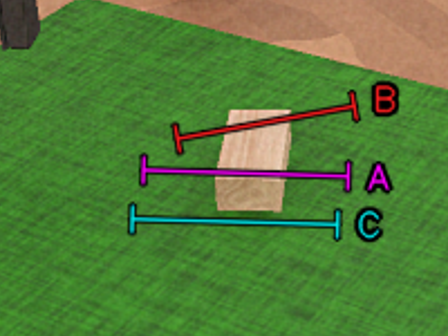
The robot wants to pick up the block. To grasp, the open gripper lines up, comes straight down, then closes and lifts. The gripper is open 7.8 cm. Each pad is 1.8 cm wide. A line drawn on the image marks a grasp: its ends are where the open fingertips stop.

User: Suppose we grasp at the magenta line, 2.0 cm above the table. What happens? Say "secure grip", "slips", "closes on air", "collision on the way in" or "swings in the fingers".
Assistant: closes on air
